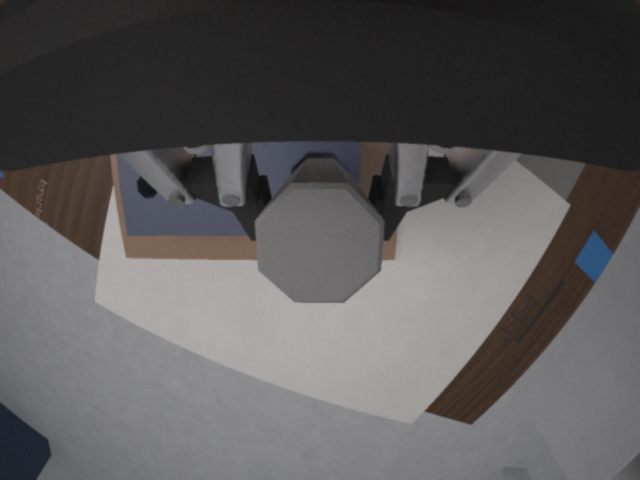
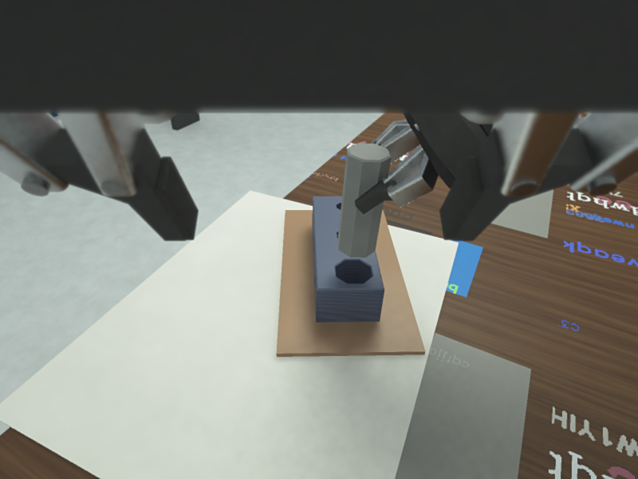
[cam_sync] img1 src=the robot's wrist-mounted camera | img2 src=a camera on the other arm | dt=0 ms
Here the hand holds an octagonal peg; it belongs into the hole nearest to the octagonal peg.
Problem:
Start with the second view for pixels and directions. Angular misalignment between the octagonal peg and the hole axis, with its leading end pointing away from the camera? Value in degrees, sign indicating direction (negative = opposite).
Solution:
0
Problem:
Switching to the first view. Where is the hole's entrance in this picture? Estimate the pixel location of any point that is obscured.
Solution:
(320, 180)
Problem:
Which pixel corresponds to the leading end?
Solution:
(320, 189)
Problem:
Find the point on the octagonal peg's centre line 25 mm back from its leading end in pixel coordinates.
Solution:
(320, 199)
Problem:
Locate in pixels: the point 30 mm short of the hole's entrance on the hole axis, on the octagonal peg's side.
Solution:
(320, 191)
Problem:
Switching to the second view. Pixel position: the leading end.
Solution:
(356, 247)
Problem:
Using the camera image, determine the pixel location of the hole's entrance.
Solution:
(353, 270)
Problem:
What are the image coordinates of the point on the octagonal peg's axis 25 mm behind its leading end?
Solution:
(359, 221)
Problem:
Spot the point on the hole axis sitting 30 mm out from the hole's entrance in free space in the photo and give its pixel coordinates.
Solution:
(356, 242)
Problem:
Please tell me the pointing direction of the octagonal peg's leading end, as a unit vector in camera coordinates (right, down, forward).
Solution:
[-0.06, 0.81, 0.59]
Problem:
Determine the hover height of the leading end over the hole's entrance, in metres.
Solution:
0.0251
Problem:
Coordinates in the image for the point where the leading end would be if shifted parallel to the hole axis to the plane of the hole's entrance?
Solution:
(353, 270)
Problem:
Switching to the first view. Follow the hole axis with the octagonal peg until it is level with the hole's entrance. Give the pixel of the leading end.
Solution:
(320, 180)
